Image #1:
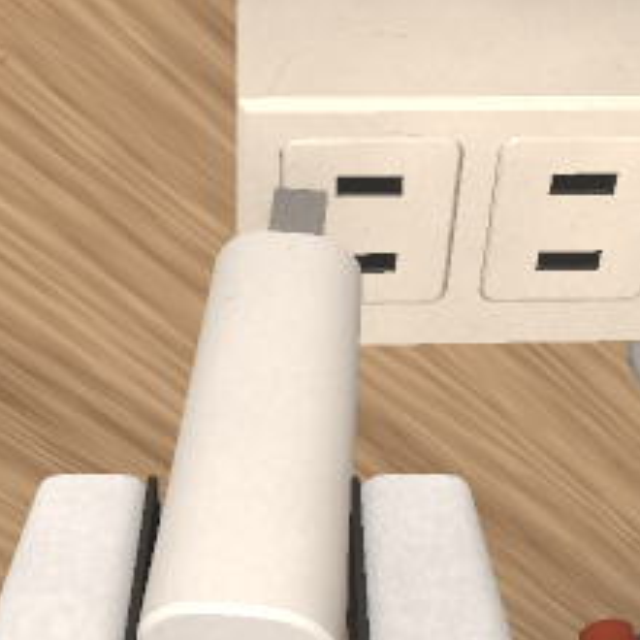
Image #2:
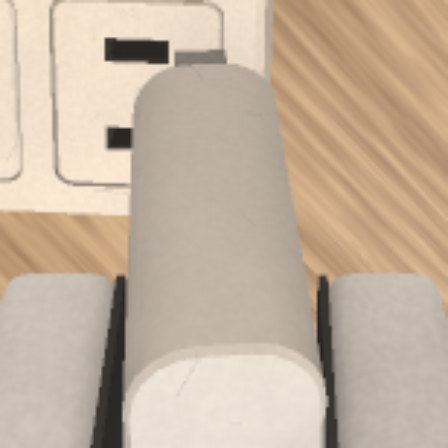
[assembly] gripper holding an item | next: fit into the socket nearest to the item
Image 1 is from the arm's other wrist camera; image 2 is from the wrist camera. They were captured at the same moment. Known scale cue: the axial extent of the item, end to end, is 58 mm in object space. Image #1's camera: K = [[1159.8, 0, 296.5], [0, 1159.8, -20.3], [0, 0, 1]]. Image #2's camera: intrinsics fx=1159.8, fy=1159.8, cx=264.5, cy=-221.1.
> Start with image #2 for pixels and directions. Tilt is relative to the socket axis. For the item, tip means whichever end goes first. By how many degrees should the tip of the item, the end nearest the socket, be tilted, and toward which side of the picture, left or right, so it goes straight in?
7° to the right

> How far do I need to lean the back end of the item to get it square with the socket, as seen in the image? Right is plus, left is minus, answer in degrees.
-7°

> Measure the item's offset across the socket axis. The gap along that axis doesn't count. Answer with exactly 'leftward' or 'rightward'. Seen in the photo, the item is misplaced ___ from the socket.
rightward

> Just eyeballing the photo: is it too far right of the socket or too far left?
It's too far right.

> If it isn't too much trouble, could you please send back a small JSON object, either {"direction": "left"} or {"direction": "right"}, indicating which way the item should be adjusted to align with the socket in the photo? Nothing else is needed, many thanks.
{"direction": "left"}

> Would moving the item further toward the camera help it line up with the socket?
No

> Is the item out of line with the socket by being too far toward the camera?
Yes

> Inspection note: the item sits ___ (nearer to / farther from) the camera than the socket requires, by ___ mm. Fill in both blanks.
Nearer to, 1.9 mm
